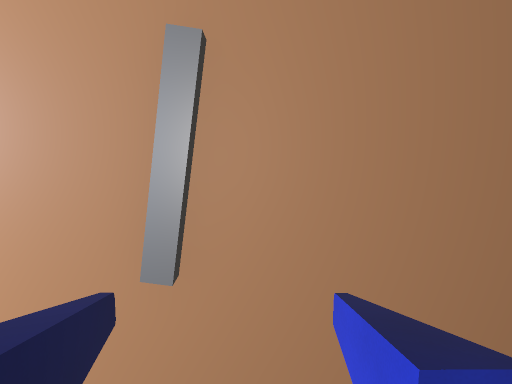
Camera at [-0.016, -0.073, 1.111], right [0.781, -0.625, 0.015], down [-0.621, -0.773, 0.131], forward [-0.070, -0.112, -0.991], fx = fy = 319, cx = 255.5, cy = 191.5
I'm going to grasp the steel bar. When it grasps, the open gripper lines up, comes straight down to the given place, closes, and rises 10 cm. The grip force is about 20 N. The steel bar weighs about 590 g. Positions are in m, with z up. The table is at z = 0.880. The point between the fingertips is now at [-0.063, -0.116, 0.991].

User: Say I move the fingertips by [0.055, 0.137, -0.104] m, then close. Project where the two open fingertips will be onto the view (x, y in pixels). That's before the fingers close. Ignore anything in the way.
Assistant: [104, 29] and [236, 31]

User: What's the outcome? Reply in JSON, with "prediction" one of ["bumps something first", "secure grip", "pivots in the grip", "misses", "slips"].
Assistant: {"prediction": "pivots in the grip"}

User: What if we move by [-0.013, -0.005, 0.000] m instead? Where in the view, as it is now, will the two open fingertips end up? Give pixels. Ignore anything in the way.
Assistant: [98, 335] and [314, 335]

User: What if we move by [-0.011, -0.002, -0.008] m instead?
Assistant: [107, 315] and [311, 316]

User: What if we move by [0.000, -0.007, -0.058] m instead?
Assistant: [165, 266] and [314, 267]

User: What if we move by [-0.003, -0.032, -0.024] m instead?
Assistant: [176, 334] and [355, 334]
